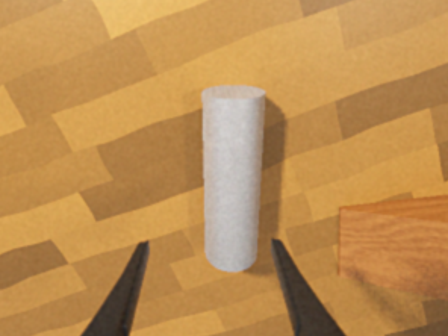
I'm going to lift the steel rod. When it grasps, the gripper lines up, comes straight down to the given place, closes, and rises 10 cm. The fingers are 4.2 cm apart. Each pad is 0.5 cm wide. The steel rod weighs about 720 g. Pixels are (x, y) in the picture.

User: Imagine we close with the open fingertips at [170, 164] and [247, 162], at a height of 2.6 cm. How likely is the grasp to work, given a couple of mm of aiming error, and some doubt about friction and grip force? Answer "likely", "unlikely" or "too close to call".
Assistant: unlikely
